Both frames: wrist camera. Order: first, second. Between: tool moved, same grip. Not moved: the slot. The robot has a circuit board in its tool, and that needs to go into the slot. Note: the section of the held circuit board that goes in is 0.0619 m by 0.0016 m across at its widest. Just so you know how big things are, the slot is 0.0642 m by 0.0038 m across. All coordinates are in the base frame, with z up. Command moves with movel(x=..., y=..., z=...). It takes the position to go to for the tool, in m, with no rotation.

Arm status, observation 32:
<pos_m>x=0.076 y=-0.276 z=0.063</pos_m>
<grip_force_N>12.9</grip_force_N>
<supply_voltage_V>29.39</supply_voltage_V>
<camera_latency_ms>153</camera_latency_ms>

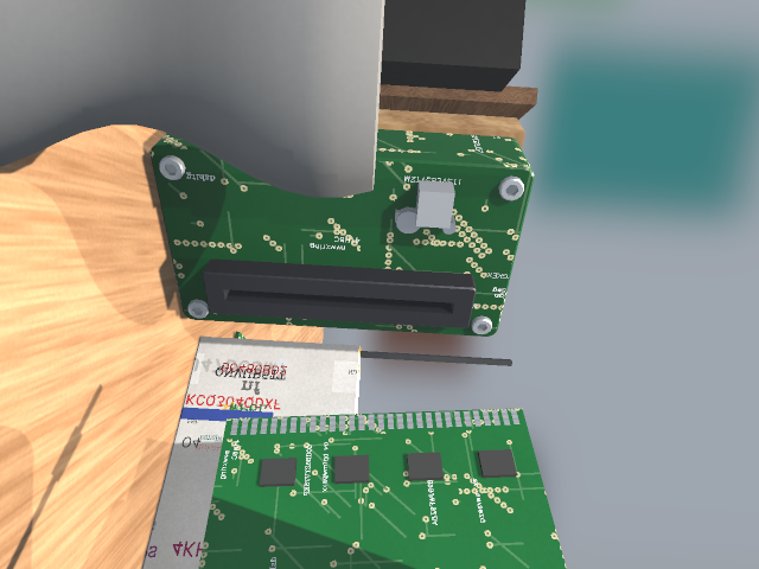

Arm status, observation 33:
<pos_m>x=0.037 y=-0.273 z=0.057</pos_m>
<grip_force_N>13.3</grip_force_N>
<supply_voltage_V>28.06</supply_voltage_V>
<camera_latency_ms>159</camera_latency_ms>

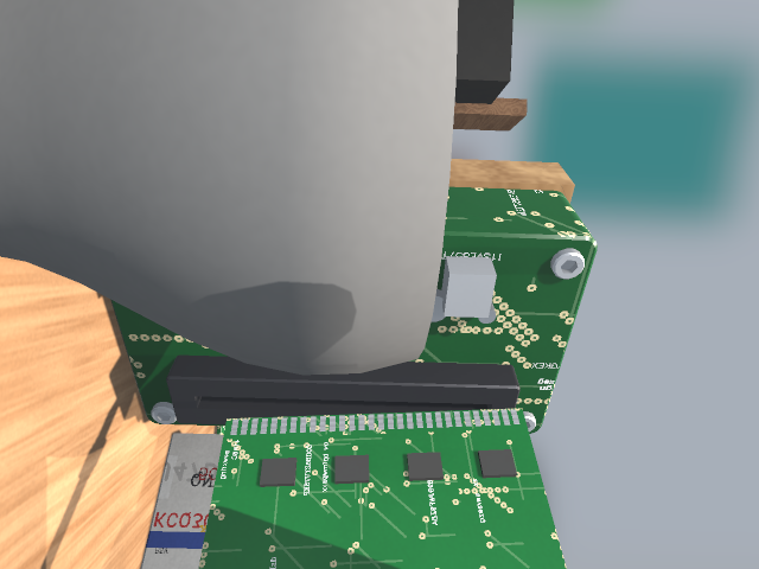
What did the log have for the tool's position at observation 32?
x=0.076 y=-0.276 z=0.063
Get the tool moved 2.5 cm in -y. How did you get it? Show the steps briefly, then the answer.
Now at x=0.037 y=-0.273 z=0.057
Move by x=0.000 y=-0.025 z=0.000
x: 0.037 + 0.000 = 0.037
y: -0.273 - 0.025 = -0.298
z: 0.057 + 0.000 = 0.057
So: movel(x=0.037, y=-0.298, z=0.057)
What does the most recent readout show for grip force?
13.3 N
